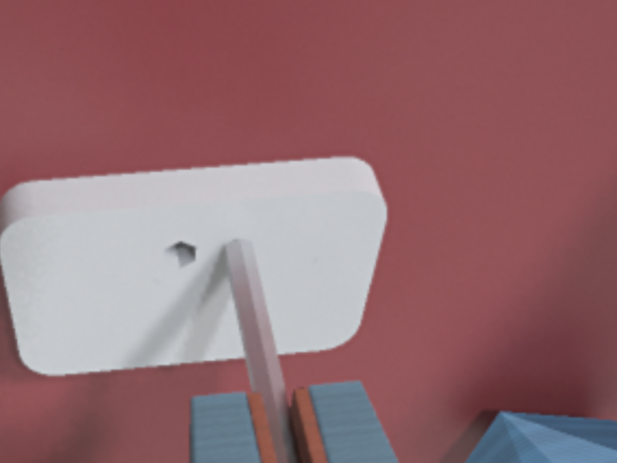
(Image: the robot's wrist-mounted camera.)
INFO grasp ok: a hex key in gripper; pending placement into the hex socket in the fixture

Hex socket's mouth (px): (180, 255)
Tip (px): (237, 247)
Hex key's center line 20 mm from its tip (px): (263, 367)
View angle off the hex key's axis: 50 degrees
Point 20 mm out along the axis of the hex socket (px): (200, 366)

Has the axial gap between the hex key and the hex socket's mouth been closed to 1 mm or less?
Yes
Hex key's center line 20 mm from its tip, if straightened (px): (263, 358)
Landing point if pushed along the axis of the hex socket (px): (237, 245)
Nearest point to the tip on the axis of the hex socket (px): (180, 256)

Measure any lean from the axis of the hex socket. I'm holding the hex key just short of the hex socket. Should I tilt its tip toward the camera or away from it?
Away from the camera.

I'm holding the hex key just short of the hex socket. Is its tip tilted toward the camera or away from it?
Toward the camera.
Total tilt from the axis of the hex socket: 5 degrees
